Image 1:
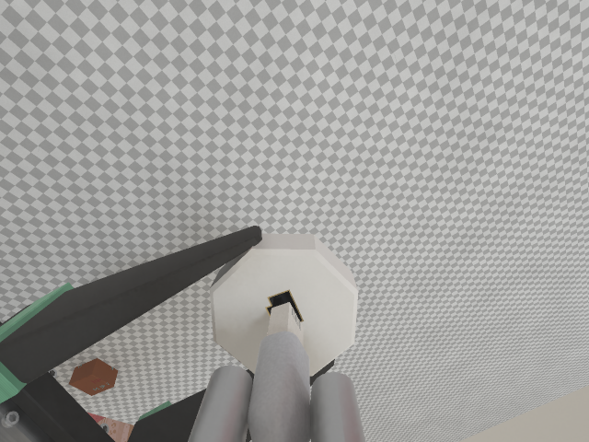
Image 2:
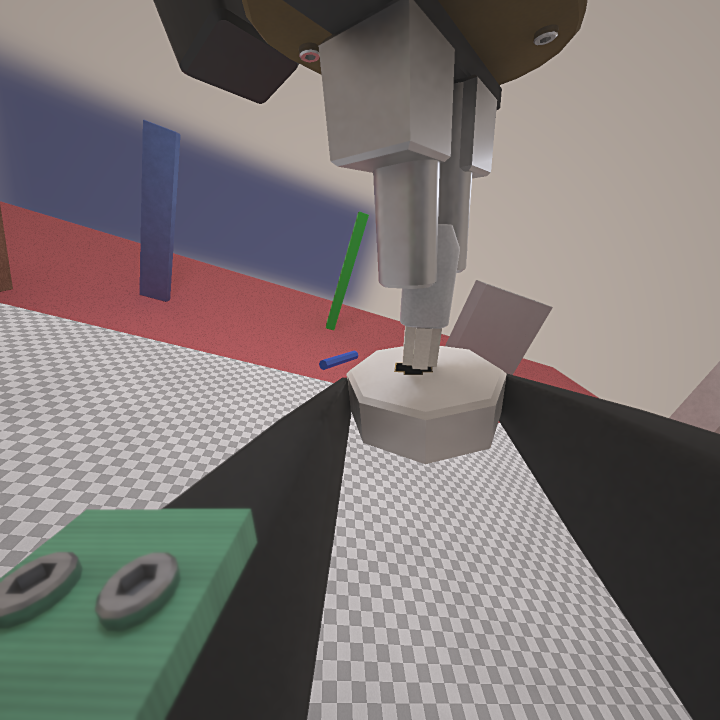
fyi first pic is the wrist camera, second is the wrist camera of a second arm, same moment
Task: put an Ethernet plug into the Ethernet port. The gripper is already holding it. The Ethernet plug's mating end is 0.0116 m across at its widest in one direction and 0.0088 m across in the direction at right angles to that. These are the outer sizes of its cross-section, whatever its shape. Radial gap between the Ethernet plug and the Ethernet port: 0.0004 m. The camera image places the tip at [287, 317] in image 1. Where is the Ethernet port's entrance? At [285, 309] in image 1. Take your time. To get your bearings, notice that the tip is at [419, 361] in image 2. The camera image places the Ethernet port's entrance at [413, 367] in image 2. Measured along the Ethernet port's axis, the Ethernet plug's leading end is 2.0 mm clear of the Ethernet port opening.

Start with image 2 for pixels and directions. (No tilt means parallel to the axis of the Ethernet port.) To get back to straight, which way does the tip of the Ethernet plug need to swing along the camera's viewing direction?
Toward the camera

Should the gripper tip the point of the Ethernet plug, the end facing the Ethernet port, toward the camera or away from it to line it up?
Toward the camera

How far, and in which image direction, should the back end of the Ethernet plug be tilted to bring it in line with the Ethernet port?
5° to the left

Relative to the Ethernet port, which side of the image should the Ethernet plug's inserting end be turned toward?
Right

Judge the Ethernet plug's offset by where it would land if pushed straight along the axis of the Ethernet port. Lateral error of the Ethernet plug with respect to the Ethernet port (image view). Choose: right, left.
Right
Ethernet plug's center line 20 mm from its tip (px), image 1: [284, 365]
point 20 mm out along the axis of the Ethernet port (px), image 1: [282, 348]
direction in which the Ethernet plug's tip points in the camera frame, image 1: [0.03, -0.39, 0.92]
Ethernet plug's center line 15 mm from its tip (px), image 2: [423, 321]
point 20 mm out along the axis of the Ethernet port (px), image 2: [412, 312]
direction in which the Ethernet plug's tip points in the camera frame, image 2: [-0.01, 0.88, 0.47]
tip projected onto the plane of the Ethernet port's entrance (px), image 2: [419, 367]
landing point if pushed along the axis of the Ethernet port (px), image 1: [287, 314]
